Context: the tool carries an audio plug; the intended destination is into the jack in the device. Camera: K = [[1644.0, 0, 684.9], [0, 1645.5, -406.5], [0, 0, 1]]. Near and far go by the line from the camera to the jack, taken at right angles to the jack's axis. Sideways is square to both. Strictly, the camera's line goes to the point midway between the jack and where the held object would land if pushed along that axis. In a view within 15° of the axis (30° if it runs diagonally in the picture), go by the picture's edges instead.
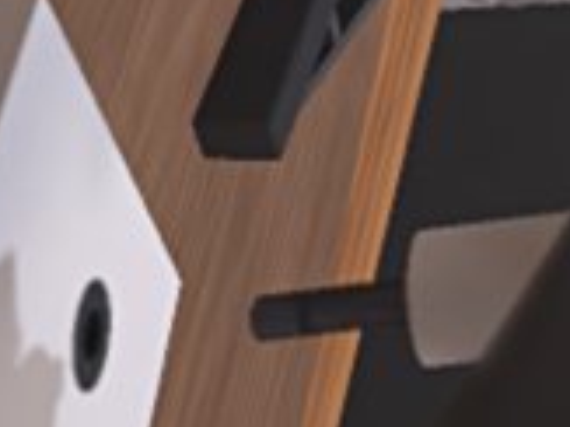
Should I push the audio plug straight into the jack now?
Not yet. Swing the audio plug's rear end 4° down in the image and 5° away from the camera, pivoting on its leading end. Shift the audio plug 1 mm down in the image and 3 mm away from the camera. Then slide it straight in.
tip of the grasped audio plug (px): [253, 319]
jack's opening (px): [91, 334]
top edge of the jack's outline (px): [94, 307]
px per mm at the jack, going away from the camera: 4.4
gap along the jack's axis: 14 mm
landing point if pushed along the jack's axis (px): [77, 328]
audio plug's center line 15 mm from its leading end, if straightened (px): [440, 310]
